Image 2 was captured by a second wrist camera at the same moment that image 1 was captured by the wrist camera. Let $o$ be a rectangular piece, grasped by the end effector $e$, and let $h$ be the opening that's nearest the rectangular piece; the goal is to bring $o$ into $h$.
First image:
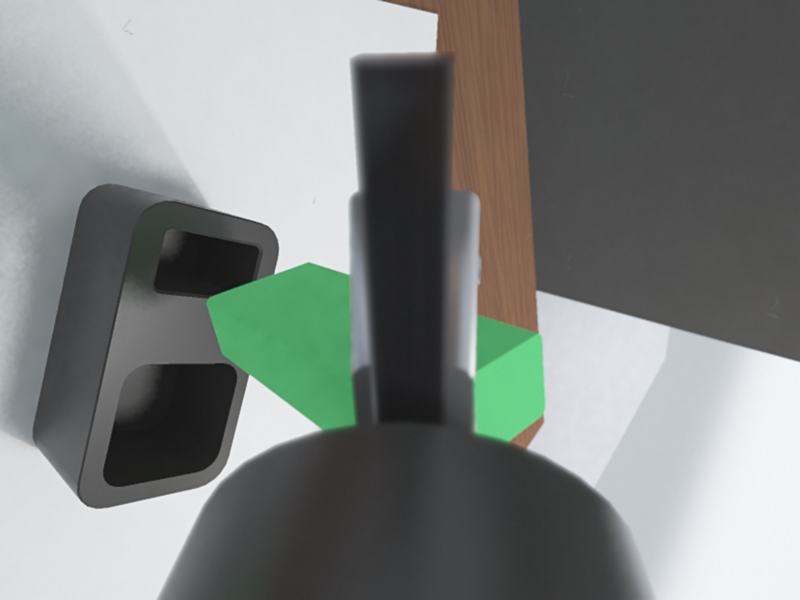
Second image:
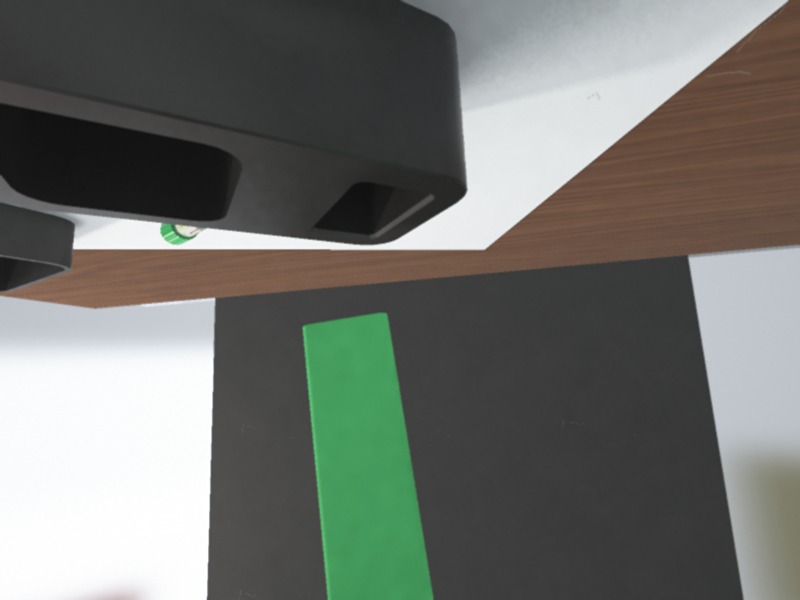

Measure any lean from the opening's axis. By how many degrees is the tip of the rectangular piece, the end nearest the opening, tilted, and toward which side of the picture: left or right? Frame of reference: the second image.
6° to the left
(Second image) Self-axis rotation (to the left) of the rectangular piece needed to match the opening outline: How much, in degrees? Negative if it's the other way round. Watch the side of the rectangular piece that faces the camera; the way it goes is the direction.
-29
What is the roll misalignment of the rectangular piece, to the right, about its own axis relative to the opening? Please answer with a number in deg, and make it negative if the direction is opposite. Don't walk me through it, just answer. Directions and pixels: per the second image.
-29
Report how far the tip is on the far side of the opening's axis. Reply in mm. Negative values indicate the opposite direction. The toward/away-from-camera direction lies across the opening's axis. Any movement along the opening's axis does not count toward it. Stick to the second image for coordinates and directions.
-1.8
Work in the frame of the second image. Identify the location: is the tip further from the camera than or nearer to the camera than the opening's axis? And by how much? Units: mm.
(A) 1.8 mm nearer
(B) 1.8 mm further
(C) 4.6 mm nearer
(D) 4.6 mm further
A
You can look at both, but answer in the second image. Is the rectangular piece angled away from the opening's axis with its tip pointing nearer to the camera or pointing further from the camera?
Further
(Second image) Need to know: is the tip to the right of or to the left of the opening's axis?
Left
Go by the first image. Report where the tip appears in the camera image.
(269, 307)
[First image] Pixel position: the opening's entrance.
(212, 267)
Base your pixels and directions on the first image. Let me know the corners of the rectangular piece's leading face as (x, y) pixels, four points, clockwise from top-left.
(205, 299), (312, 260), (323, 314), (223, 357)
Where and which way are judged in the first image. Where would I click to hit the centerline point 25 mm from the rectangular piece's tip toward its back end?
(311, 328)
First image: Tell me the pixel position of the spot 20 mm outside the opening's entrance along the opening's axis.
(247, 281)
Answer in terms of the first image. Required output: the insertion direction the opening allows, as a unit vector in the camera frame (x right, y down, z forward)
[-0.76, -0.26, 0.60]
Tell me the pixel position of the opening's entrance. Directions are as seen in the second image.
(367, 215)
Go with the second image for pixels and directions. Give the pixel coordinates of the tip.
(353, 337)
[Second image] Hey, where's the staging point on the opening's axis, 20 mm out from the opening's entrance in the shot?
(369, 287)
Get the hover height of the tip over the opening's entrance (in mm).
33.1 mm
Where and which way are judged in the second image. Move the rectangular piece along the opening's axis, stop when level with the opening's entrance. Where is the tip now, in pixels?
(350, 213)
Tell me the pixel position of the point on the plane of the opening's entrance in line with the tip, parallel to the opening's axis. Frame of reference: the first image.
(209, 280)
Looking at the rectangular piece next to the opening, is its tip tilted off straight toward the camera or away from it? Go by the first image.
Its tip is tilted off away from the camera.
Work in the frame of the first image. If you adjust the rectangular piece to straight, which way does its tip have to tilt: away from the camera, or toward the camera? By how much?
Toward the camera, 12 degrees
